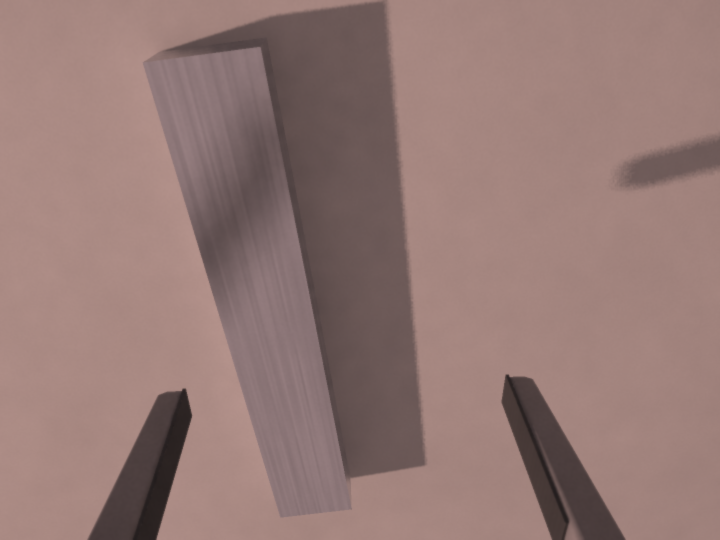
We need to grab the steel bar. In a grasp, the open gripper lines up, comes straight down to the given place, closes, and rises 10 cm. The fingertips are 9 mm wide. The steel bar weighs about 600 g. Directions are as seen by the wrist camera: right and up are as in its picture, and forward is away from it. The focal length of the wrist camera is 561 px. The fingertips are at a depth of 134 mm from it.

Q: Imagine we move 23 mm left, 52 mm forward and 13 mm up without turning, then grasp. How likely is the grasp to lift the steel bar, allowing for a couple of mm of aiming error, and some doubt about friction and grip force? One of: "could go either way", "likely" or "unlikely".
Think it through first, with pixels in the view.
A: Open fingertips: (166, 326) and (394, 317)
Their height above the table: 8 mm
Way in: clear.
The fingers overlap it by 7 mm from their tips.
Width at the pads: 29 mm
Once gripped, the pads press on it about 5° from head-on.
Weight: about 600 g
Center of mass: (274, 326), 2 mm horizontally from the middle of where it's gripped
The pads can hold that.
Answer: likely

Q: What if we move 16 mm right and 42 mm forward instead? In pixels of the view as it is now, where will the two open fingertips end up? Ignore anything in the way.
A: (282, 370) and (520, 360)

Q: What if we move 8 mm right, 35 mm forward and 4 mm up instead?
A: (251, 362) and (498, 351)

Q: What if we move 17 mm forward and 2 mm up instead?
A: (208, 380) and (487, 368)

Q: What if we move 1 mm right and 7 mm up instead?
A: (193, 371) and (506, 358)

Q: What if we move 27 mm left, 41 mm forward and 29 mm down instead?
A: (143, 465) and (384, 454)

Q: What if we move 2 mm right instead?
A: (196, 402) and (510, 388)
